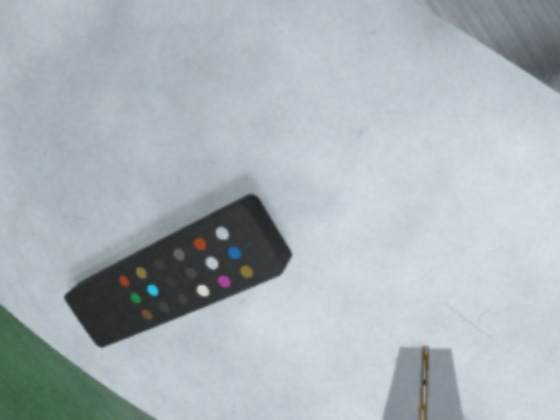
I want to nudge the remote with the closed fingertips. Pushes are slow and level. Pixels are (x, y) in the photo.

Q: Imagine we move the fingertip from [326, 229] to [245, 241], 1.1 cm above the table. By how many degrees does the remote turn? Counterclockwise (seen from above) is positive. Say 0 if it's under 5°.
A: 0
